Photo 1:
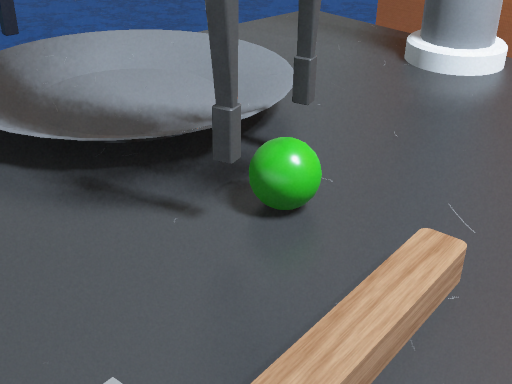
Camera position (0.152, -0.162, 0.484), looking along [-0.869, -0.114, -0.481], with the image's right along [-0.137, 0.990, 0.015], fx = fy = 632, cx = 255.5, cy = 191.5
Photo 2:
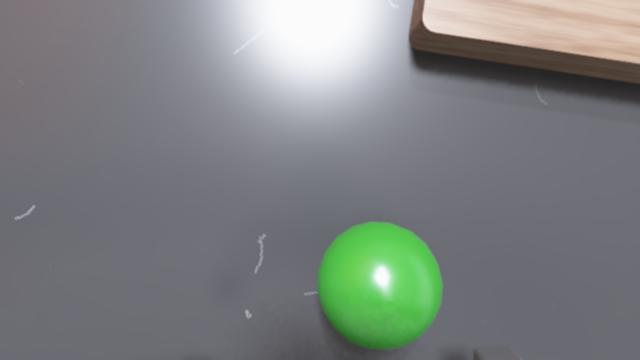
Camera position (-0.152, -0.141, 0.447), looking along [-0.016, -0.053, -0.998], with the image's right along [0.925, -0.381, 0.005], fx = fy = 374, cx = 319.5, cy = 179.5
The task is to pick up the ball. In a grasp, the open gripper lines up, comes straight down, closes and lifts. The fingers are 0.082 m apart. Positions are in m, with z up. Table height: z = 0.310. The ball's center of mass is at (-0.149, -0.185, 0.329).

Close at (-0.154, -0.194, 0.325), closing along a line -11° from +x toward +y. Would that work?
Yes
